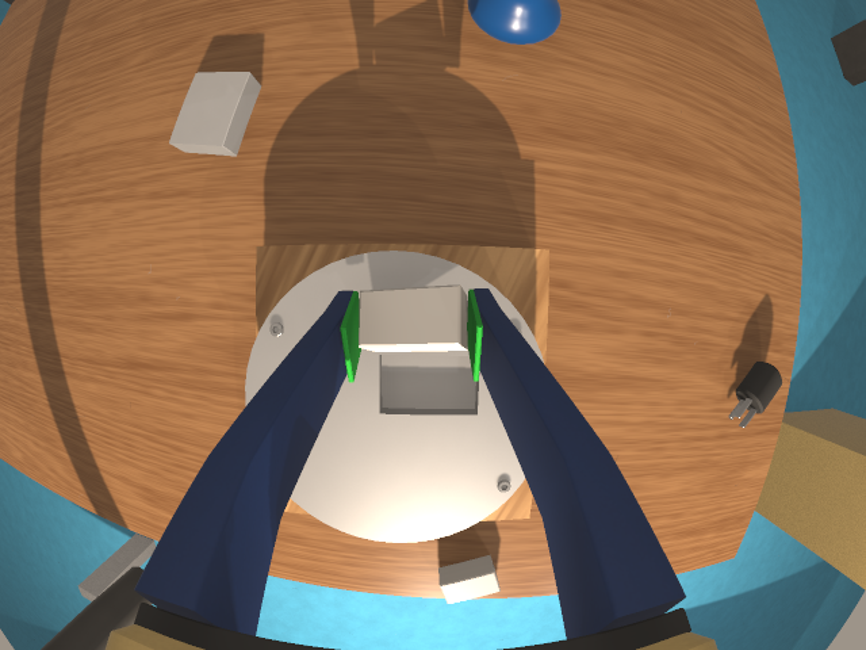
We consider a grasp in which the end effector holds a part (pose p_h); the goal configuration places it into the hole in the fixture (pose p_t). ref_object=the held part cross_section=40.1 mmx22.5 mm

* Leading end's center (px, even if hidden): (421, 325)
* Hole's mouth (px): (429, 385)
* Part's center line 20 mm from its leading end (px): (408, 317)
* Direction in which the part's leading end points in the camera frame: [0.22, 0.16, 0.96]
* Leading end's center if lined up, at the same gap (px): (429, 390)
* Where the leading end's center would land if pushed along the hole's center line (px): (421, 323)
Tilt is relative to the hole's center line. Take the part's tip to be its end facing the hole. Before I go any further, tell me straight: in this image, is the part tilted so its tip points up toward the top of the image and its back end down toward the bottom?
No
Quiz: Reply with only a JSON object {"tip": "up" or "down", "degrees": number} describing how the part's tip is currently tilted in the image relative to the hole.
{"tip": "down", "degrees": 14}
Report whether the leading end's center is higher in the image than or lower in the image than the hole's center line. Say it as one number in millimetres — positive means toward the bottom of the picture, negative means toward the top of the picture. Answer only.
-28.5
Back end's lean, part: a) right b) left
b
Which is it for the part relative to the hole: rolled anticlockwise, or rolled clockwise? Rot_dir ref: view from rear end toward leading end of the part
Anticlockwise
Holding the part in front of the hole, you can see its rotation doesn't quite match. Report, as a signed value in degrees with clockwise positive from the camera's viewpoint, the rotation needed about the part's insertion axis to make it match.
+2 degrees
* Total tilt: 20°
